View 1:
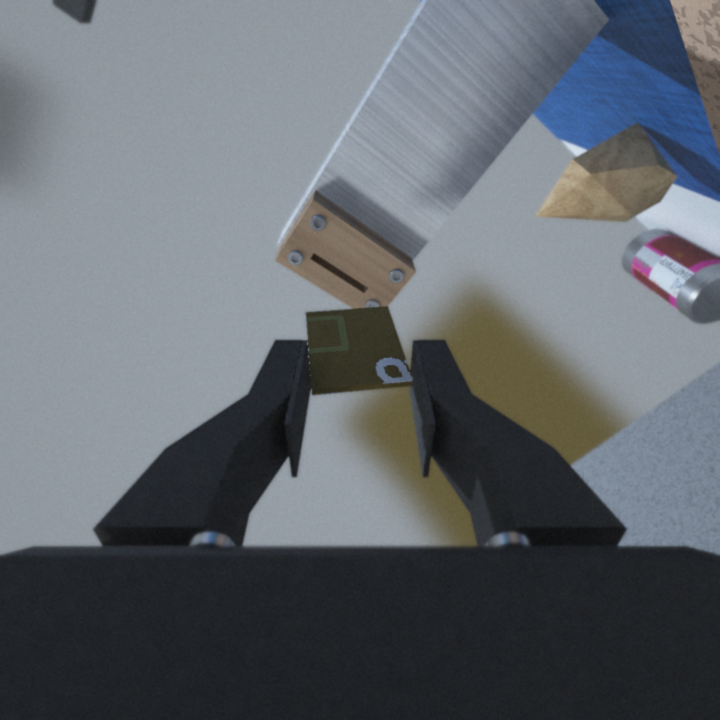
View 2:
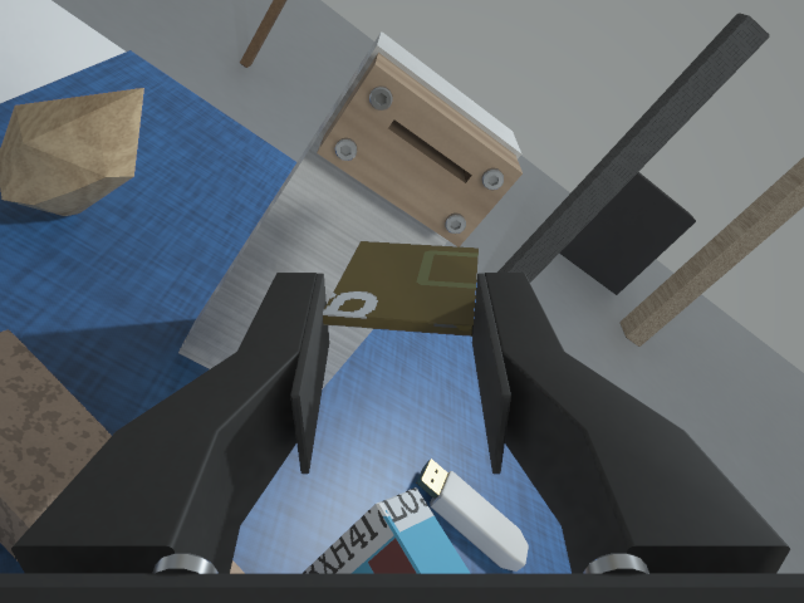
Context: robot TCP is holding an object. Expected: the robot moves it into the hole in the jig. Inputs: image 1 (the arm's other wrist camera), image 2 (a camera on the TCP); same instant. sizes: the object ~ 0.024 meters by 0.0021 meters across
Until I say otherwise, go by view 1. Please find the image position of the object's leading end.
(347, 311)

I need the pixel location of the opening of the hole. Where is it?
(339, 273)

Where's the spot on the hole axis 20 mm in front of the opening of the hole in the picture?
(338, 297)

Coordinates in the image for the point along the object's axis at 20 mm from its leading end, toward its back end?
(356, 355)

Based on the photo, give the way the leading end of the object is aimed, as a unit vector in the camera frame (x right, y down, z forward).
[-0.14, -0.65, 0.75]

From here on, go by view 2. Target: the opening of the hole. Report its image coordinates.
(430, 152)

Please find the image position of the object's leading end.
(419, 248)

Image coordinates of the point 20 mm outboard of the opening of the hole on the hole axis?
(432, 182)

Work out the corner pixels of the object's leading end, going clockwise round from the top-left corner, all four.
(360, 240), (478, 247), (478, 257), (361, 250)

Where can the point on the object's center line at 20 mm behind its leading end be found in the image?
(406, 292)

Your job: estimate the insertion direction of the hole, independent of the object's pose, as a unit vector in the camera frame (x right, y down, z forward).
[0.02, -0.54, 0.84]

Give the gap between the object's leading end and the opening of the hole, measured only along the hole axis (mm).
40.9

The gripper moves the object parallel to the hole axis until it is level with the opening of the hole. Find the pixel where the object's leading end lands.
(419, 174)

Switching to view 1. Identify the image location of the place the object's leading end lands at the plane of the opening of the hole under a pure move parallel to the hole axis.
(347, 258)

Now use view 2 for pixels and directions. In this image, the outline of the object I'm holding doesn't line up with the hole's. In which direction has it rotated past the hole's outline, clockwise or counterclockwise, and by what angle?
Counterclockwise, 35°.

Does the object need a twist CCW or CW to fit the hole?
It needs a 35° twist CW.

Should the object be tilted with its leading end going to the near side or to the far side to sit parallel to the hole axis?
Near side

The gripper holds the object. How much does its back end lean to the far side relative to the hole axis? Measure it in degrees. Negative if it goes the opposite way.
-6

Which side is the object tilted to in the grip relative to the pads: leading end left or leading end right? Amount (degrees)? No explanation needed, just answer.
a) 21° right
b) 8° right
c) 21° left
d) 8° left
b

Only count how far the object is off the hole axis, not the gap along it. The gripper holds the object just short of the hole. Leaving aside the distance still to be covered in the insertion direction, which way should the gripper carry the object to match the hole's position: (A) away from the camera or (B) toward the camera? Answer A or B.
B

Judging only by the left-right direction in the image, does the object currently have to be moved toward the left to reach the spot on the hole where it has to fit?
No

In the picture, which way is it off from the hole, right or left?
left

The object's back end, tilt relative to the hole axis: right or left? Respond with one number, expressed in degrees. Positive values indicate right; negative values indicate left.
-6
